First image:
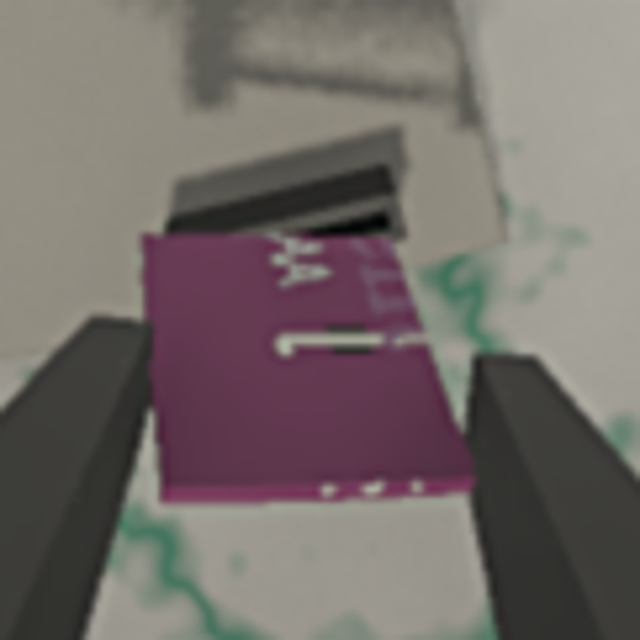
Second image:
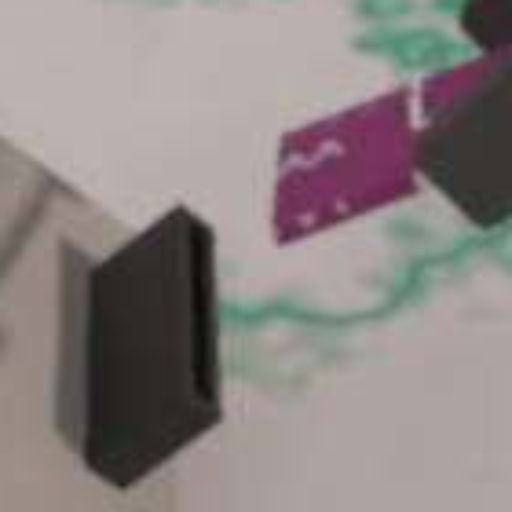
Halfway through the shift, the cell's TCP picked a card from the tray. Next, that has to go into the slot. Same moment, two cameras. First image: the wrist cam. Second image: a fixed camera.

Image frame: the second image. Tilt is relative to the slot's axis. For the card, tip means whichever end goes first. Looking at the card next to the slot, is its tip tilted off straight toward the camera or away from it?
Its tip is tilted off toward the camera.
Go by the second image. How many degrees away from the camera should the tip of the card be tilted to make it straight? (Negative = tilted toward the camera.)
15°
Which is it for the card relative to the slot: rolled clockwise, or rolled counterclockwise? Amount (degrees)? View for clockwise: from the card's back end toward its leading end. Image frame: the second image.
clockwise, 20 degrees
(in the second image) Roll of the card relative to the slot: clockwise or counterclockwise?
clockwise
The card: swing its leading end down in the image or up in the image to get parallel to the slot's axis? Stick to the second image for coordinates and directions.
down
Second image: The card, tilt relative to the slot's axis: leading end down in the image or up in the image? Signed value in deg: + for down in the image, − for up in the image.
-15
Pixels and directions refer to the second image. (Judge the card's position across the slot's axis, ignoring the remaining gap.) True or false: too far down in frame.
False
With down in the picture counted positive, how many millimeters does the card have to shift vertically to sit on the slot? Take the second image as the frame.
5 mm
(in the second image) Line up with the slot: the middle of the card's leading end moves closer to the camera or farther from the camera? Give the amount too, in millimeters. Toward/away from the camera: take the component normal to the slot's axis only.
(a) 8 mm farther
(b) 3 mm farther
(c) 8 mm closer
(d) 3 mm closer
b
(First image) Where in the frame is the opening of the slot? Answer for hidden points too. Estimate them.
(281, 246)
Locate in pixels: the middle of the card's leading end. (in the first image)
(266, 243)
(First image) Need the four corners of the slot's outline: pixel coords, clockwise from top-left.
(169, 261), (387, 208), (393, 230), (176, 282)
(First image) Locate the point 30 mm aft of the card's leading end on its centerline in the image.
(317, 475)
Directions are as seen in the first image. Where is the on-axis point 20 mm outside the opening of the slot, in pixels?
(279, 310)
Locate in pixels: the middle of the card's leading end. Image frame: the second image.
(278, 189)
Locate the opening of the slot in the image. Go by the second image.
(199, 307)
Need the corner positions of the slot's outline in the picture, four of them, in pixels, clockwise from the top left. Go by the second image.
(188, 217), (205, 230), (211, 404), (193, 392)
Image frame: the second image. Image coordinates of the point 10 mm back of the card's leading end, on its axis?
(371, 152)
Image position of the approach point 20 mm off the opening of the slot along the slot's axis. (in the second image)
(342, 201)
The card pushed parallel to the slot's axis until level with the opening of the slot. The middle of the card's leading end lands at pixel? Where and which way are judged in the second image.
(160, 278)
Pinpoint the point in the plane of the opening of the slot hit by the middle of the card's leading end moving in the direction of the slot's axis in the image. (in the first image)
(269, 197)
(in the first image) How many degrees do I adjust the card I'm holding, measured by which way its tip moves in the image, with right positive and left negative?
9°
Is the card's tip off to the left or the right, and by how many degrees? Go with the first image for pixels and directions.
The left, 9°
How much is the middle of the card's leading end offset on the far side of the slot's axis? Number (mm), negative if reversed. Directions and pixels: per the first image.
-5
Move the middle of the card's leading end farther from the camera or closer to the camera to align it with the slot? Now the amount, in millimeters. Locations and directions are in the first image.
farther, 5 mm
